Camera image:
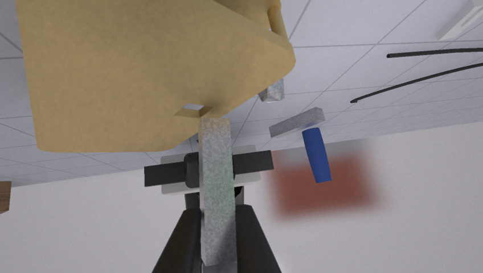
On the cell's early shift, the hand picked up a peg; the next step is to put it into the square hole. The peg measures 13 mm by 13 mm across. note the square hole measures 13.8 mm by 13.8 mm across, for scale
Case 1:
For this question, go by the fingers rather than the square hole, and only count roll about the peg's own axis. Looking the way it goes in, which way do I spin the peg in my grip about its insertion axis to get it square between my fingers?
Counterclockwise

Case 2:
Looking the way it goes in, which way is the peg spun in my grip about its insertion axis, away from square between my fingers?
Clockwise

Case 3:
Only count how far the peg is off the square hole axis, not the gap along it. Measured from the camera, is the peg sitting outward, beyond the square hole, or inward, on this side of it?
Outward

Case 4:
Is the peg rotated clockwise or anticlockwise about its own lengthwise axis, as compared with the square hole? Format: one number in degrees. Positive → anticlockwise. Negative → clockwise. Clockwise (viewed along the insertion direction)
22

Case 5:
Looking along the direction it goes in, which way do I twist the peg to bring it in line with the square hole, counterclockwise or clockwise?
Twist it 22° clockwise.

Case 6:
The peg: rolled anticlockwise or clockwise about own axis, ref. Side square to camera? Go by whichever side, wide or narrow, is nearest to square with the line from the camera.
clockwise

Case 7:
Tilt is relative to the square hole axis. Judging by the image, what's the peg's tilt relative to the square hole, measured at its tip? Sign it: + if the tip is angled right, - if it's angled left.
6°

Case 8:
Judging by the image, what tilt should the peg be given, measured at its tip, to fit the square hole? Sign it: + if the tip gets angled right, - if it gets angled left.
-6°
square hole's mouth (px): (194, 111)
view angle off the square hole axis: 67°
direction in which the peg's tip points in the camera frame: [-0.07, -0.96, 0.25]
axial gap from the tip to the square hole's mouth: 5 mm
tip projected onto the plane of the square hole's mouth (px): (211, 113)
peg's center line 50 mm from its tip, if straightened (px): (229, 231)
